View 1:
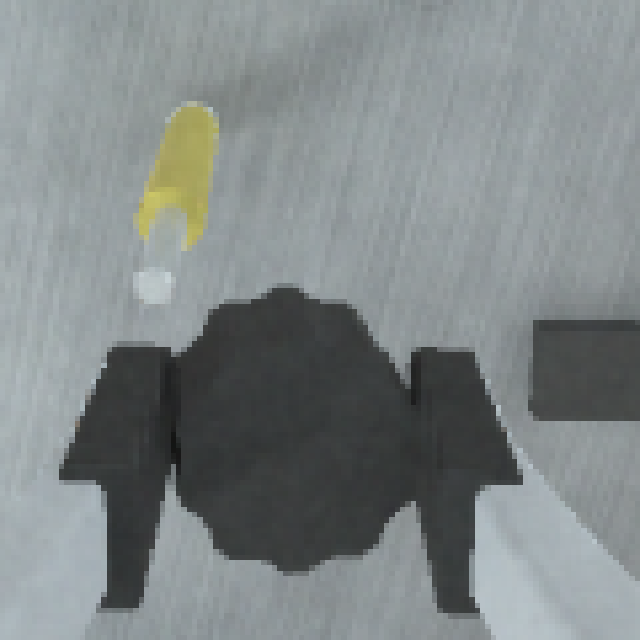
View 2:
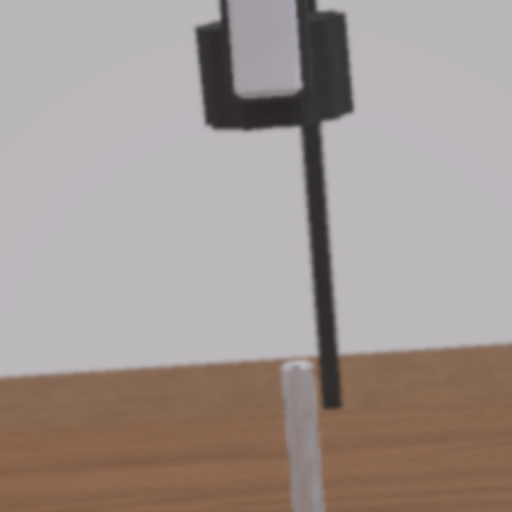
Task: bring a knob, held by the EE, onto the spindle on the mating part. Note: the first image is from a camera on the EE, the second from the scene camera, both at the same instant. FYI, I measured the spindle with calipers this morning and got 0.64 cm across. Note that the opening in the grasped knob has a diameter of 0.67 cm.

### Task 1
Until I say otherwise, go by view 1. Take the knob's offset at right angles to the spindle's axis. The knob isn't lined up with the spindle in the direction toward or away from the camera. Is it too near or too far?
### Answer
Too near

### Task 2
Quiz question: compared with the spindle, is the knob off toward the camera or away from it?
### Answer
Toward it

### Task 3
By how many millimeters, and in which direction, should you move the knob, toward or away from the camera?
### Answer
3.5 mm away from the camera

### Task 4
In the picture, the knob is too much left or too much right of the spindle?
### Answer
Too much right

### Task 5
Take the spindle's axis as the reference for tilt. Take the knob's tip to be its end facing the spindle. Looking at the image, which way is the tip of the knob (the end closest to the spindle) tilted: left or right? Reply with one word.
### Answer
left
